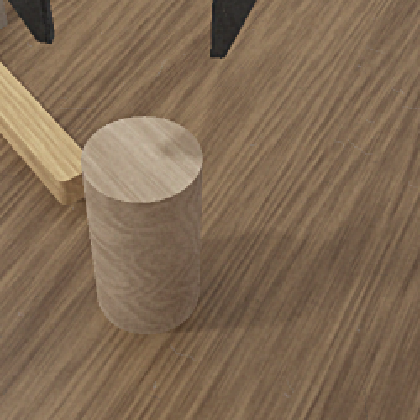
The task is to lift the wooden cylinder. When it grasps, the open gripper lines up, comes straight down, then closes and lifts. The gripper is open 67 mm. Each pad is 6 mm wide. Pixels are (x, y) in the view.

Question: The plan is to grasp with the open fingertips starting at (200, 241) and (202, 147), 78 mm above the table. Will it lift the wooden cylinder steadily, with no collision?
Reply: No
